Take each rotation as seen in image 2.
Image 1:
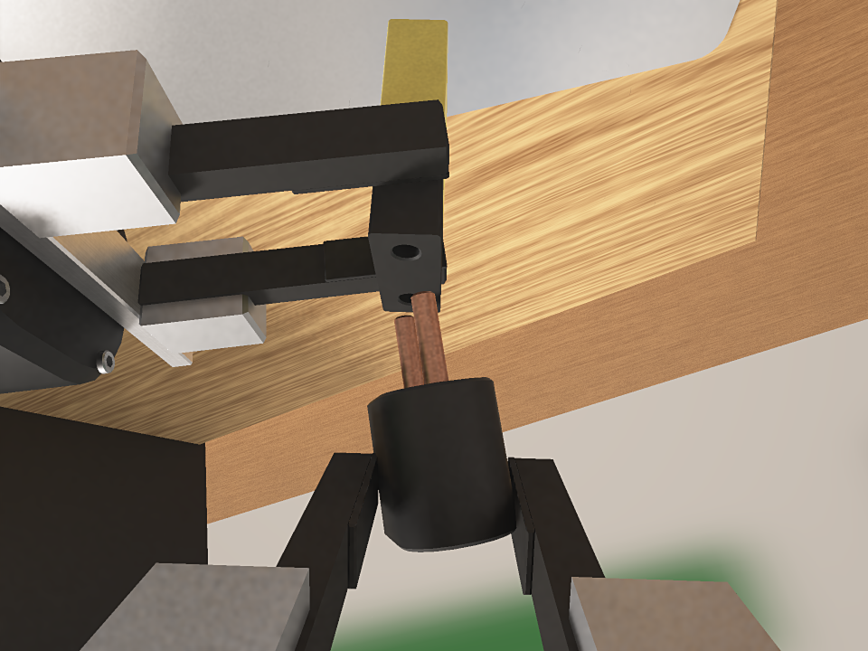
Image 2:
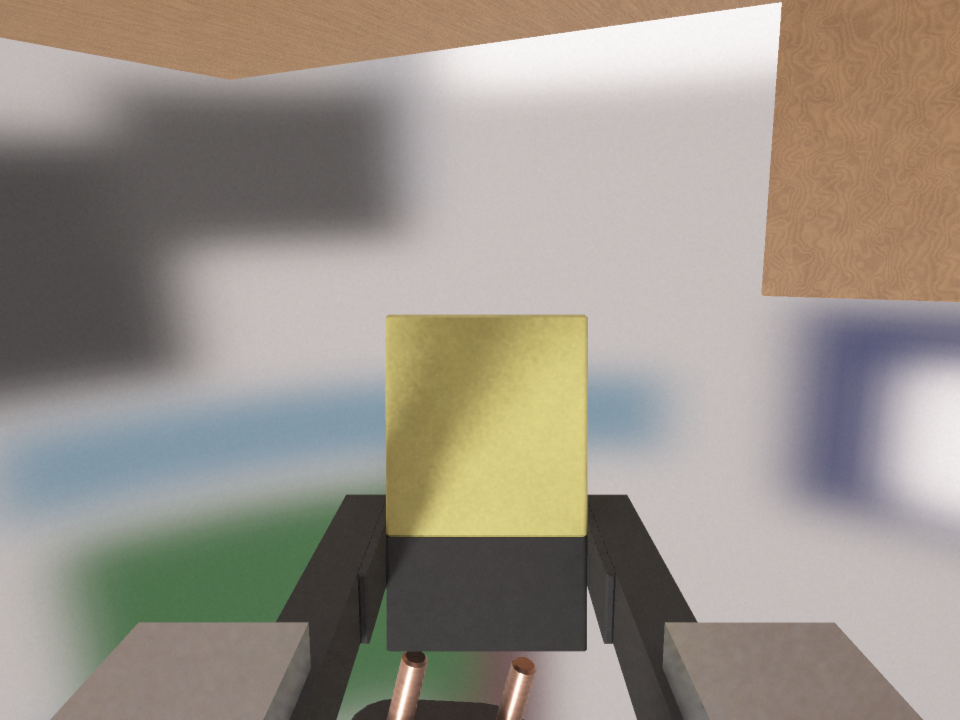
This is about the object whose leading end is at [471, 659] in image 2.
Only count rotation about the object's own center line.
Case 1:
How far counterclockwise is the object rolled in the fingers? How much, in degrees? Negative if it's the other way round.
14
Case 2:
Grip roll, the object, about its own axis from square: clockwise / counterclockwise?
counterclockwise
